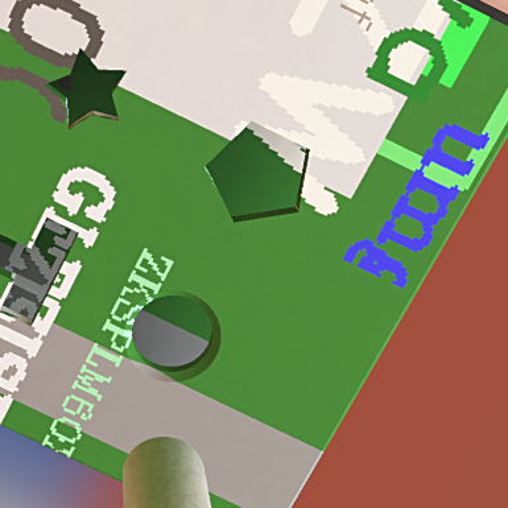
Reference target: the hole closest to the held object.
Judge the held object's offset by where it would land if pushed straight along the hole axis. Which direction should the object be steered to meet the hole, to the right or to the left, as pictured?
It should be steered to the right.
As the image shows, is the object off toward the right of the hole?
No
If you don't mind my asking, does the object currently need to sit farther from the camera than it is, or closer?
closer
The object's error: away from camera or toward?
Away from the camera.
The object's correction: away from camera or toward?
Toward the camera.
